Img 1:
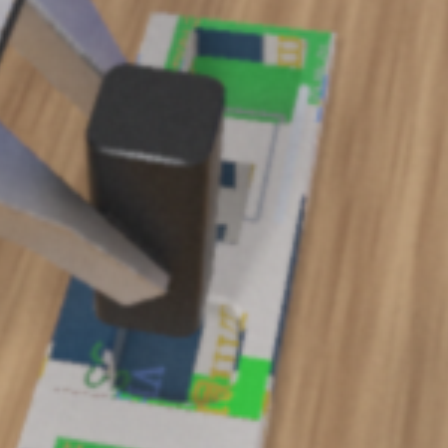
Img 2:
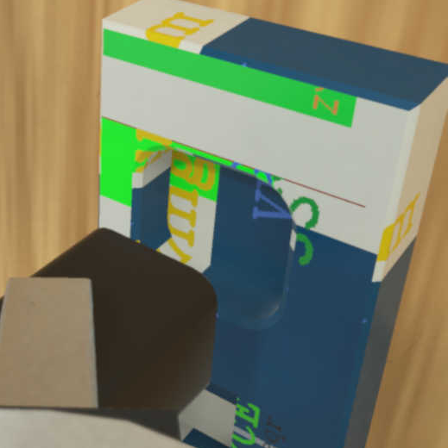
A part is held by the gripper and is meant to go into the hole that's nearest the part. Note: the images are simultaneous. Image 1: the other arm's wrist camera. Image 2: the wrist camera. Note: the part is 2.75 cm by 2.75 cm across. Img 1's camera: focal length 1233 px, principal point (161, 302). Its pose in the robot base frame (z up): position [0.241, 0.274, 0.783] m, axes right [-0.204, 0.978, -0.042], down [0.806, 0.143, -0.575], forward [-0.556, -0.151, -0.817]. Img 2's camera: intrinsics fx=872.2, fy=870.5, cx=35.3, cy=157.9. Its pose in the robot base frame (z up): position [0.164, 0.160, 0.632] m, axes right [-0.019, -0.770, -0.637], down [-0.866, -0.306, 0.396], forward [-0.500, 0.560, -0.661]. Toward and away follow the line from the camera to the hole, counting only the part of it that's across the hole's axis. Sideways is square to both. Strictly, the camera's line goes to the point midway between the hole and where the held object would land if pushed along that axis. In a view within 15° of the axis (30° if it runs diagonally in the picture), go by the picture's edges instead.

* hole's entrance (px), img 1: (175, 344)
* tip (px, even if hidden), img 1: (154, 290)
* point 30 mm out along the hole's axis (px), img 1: (171, 280)
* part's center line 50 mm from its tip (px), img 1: (156, 157)
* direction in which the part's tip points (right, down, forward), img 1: [-0.01, 0.59, 0.81]
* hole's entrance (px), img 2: (206, 238)
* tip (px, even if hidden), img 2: (150, 307)
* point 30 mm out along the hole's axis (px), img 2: (122, 313)
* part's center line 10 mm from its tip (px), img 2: (116, 336)
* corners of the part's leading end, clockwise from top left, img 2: (93, 221), (218, 280), (207, 394), (94, 329)
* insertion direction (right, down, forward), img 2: [0.64, -0.40, 0.66]
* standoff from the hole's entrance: 27.1 mm
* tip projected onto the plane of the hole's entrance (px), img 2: (224, 239)
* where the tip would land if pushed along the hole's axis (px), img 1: (159, 347)
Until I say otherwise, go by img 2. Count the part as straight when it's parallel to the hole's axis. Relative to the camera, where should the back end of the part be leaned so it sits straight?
Toward the camera
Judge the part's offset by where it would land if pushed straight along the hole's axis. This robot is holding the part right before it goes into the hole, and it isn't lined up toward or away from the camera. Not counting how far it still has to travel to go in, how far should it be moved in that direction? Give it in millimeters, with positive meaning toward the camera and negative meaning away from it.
-3.5 mm
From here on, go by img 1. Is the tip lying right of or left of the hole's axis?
left
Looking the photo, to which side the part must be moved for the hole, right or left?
Right
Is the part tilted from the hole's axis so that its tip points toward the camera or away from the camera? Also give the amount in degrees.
toward, 1 degree
